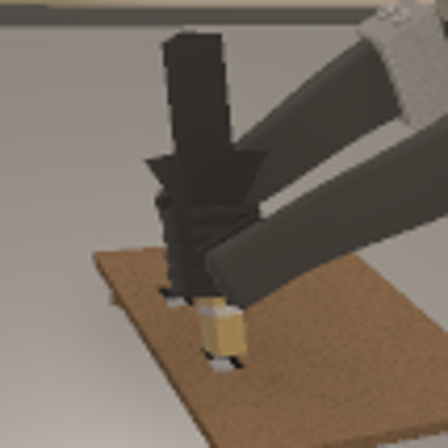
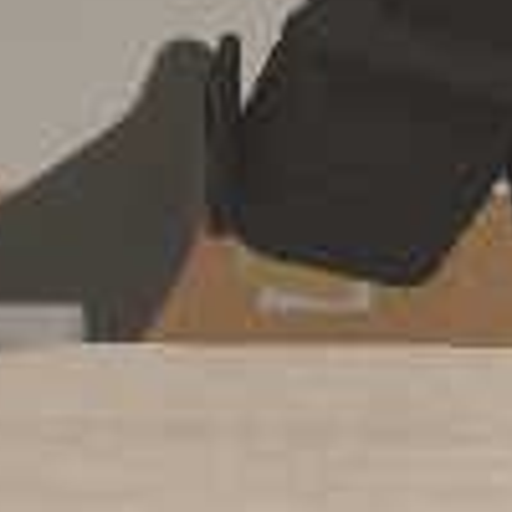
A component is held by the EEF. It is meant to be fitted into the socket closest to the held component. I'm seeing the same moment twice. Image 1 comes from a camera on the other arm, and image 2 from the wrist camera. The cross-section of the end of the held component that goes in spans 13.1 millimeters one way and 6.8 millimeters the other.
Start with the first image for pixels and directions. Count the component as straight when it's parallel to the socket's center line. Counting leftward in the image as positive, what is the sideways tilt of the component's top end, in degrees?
6°

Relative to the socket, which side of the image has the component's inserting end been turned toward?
Right

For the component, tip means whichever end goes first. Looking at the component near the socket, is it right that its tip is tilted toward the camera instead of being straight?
Yes

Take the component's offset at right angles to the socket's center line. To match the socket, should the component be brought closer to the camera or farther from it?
Farther

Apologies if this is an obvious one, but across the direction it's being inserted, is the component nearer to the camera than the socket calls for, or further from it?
nearer
